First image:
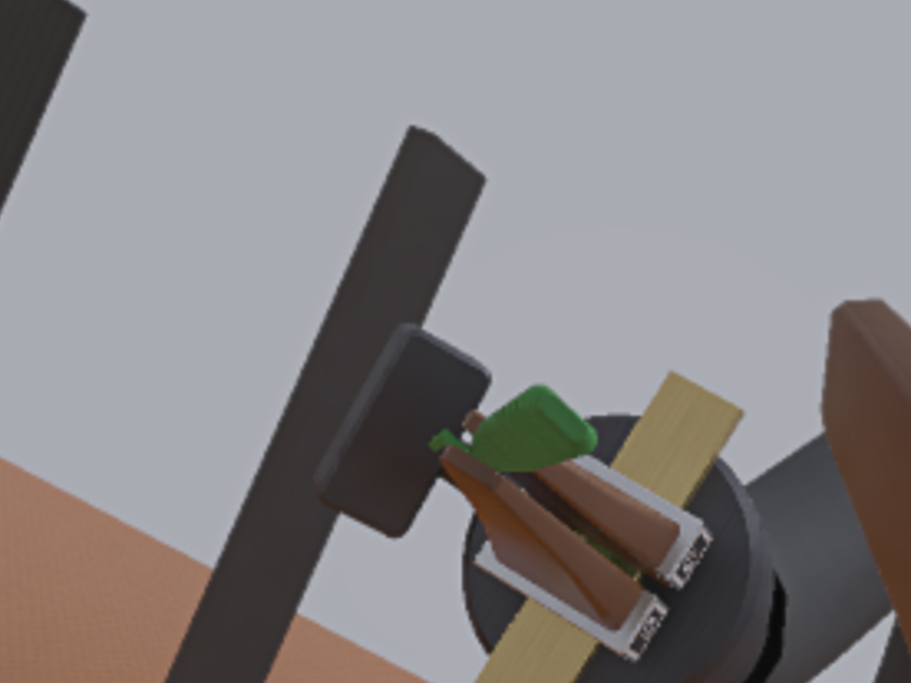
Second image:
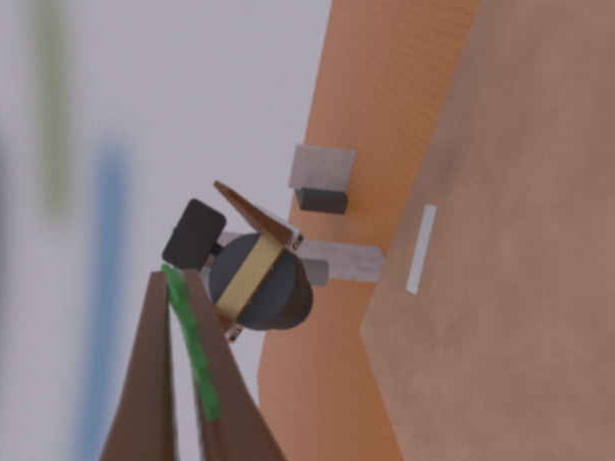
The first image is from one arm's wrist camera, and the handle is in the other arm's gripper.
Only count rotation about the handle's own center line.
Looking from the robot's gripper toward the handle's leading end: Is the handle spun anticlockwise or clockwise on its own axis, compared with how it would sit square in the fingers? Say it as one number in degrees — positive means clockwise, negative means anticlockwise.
-10
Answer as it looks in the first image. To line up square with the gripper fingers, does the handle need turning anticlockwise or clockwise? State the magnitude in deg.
10 degrees anticlockwise
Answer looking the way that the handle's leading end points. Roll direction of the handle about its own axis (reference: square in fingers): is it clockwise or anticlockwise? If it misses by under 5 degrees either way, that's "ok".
anticlockwise
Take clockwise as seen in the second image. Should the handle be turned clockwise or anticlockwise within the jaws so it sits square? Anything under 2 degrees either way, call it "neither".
clockwise
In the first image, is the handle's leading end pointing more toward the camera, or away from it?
toward
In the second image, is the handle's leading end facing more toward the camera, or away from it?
away
